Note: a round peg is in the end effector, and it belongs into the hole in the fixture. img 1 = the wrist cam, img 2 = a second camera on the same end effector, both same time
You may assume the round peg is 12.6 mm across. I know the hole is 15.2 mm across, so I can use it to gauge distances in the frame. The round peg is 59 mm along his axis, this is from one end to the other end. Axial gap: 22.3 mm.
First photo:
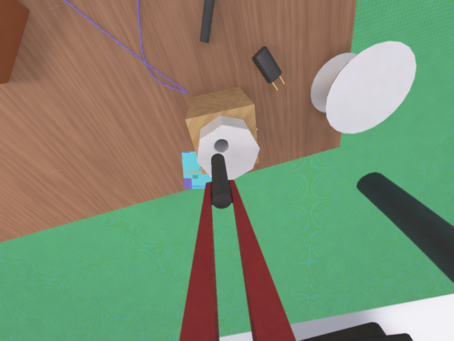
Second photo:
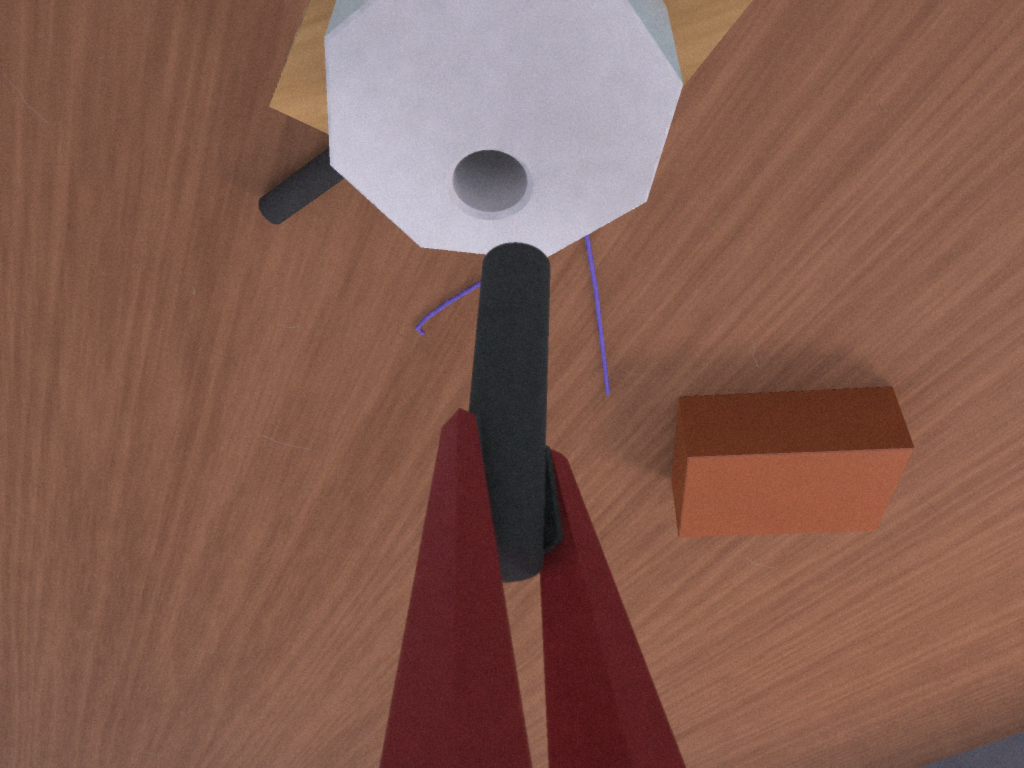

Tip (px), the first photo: (217, 159)
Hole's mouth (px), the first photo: (221, 146)
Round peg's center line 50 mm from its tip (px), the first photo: (221, 192)
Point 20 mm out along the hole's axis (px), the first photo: (223, 155)
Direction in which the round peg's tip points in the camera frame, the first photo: [-0.06, -0.52, 0.85]
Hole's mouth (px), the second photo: (489, 185)
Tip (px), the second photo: (516, 267)
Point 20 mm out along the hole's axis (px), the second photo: (486, 251)
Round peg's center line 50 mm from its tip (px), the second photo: (501, 506)
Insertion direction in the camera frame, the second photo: [0.02, -0.77, 0.64]
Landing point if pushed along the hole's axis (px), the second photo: (517, 192)
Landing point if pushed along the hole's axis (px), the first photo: (216, 148)

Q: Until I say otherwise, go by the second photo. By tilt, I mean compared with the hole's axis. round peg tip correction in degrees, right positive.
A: -2

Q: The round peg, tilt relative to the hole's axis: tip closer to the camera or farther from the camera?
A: Closer

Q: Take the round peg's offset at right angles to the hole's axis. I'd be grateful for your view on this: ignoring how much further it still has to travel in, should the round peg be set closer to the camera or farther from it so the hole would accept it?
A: closer

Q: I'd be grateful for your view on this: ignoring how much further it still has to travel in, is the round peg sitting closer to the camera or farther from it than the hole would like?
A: farther

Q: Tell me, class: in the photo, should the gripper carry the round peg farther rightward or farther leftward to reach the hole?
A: It should carry it farther leftward.

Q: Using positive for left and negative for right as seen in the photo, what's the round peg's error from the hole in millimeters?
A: -6 mm
